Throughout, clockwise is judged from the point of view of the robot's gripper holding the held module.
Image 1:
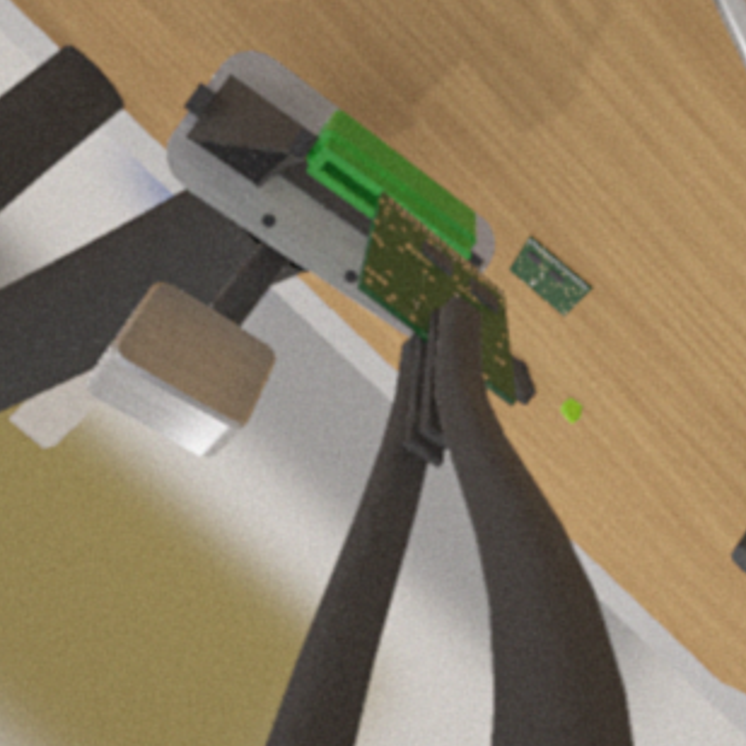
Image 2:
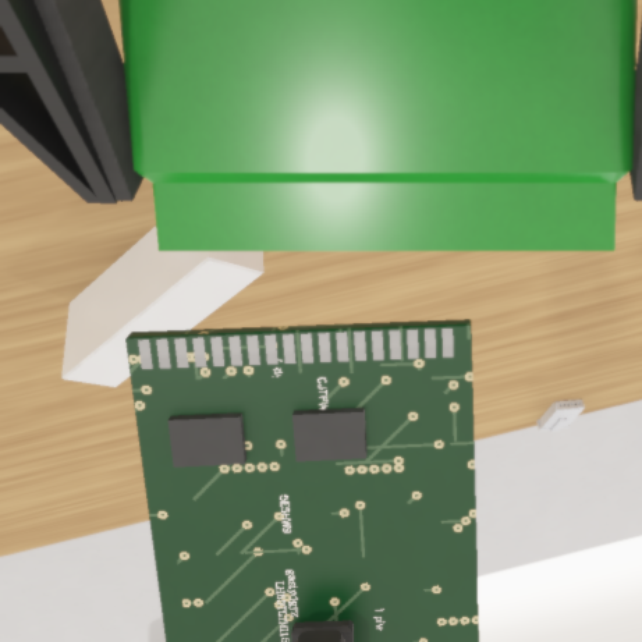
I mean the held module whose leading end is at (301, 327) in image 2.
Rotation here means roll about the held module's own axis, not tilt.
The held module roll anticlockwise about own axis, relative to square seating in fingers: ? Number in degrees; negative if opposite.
0
